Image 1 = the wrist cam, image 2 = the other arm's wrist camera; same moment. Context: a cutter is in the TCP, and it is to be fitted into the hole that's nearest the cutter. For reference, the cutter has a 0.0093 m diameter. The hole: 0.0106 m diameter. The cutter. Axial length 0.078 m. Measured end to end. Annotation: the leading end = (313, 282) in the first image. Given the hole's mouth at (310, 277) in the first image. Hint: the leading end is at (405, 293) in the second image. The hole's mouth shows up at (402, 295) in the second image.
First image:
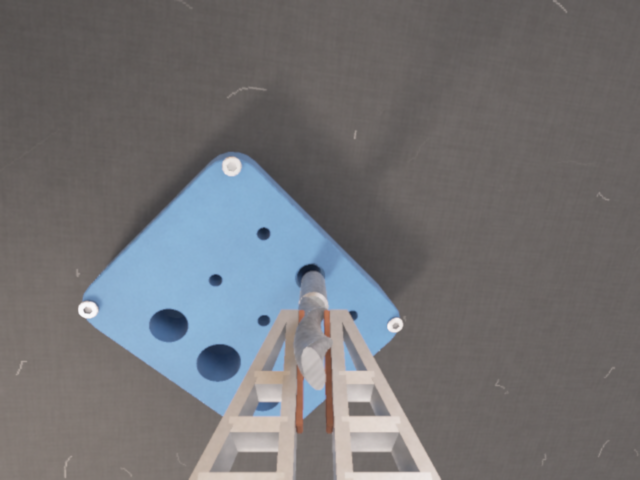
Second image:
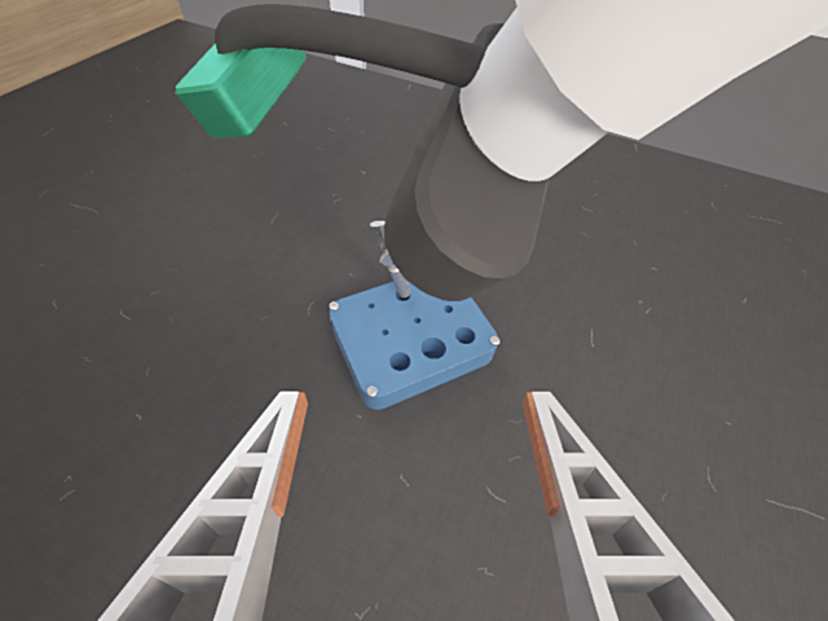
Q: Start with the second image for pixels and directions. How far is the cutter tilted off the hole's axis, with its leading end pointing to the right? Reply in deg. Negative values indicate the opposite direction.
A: +13.8

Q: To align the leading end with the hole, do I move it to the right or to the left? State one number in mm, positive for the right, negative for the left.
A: -1.7

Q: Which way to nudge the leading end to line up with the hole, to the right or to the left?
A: Left

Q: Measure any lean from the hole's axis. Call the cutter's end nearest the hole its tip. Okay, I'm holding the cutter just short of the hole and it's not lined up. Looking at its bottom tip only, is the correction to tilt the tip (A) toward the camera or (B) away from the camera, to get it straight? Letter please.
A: A
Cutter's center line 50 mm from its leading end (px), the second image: (389, 252)
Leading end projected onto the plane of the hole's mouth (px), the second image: (405, 294)
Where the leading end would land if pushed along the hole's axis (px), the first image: (312, 280)
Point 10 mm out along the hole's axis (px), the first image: (314, 287)
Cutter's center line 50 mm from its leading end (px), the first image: (313, 323)
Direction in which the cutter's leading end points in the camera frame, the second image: [0.19, 0.50, 0.84]
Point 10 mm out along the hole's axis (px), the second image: (403, 286)

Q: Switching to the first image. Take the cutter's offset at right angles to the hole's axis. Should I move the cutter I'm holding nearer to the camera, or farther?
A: I should move it nearer.

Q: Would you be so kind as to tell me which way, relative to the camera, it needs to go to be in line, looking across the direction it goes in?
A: Toward the camera
